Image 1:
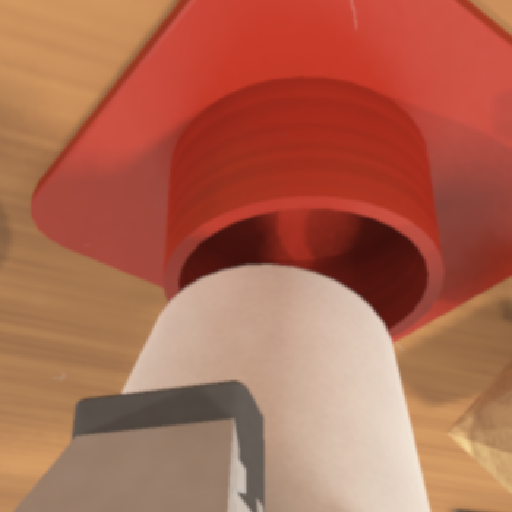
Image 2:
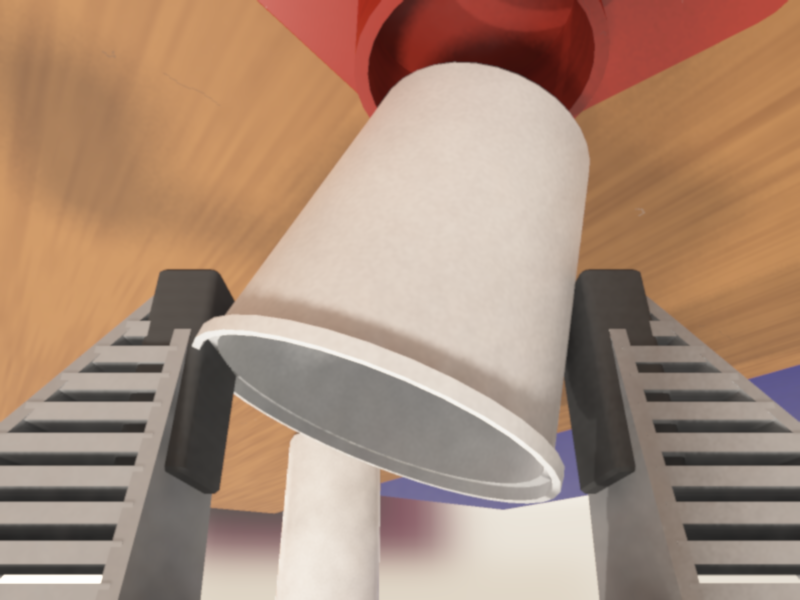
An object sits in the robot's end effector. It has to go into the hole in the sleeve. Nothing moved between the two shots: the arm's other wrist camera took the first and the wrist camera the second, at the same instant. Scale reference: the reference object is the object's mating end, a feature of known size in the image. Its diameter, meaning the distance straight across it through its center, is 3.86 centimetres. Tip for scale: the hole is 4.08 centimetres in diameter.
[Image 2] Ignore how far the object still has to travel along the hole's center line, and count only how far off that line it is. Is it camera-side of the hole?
No.

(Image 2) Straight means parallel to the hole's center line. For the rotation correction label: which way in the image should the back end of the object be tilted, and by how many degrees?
Right, 20.2°

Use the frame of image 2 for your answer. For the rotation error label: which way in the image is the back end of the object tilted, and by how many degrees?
Left, 20.2°

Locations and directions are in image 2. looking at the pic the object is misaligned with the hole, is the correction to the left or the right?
to the right

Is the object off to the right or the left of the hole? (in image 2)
It's off to the left.

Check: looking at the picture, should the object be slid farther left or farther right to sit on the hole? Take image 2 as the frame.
Farther right
